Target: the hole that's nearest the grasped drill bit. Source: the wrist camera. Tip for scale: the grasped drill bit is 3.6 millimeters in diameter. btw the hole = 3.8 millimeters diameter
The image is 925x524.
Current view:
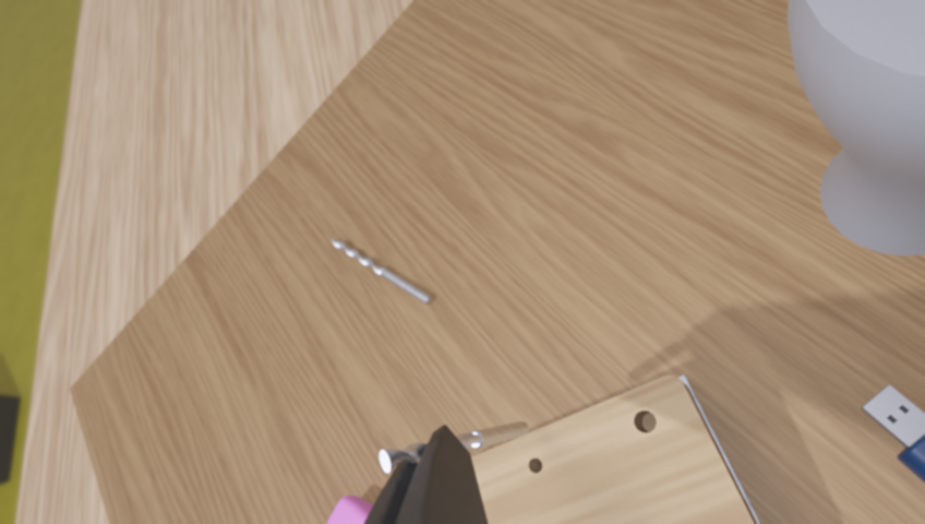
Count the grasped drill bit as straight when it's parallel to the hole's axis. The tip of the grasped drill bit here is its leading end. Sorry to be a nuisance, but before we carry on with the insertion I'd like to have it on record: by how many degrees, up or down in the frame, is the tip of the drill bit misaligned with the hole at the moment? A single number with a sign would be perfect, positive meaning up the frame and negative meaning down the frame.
+5°

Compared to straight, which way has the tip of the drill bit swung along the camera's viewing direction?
Toward the camera

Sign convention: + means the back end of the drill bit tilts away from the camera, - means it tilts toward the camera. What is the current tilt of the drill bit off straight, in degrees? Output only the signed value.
+4

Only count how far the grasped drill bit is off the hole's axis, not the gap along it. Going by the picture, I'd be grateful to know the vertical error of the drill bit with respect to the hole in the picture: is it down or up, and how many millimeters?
Up, 9 mm
